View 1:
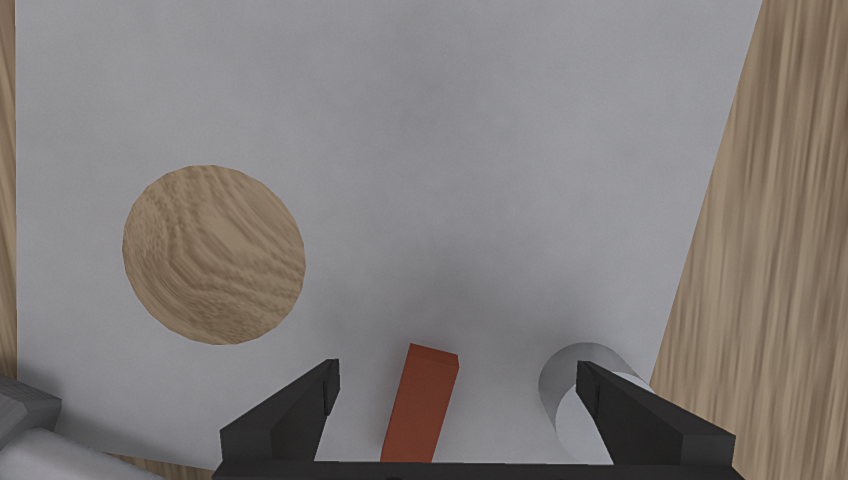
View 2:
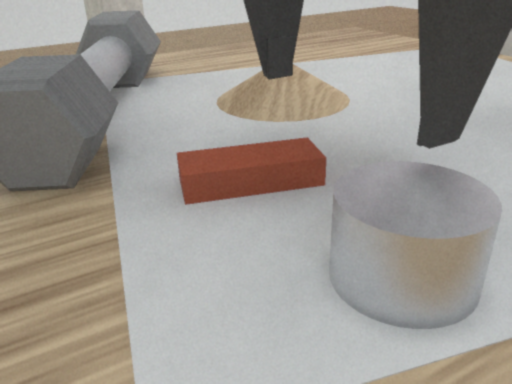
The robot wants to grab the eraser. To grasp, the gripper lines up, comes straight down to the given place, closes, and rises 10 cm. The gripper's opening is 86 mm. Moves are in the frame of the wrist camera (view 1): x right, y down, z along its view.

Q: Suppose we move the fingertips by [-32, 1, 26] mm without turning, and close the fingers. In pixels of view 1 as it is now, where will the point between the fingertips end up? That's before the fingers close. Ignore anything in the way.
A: [377, 357]

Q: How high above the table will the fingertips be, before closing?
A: 6 mm

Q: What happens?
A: It's held firmly, and lifts cleanly.

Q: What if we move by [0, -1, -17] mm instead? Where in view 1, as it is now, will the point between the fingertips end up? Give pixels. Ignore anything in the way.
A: [461, 389]

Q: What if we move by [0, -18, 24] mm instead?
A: [452, 312]

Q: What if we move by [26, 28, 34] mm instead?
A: [510, 412]
